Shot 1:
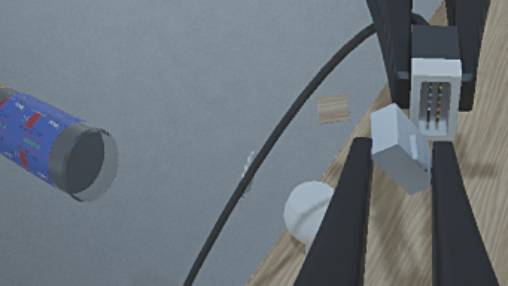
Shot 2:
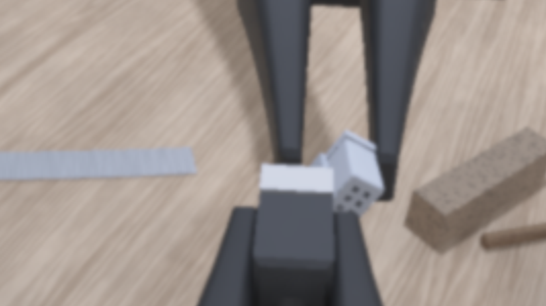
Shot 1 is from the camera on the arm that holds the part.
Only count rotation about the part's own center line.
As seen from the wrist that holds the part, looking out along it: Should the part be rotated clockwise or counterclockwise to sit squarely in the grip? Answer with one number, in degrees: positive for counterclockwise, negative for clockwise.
-32
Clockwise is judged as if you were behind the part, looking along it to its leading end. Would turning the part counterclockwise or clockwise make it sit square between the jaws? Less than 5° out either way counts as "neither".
Clockwise
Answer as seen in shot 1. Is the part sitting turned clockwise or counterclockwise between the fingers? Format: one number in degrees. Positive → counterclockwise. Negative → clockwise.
32
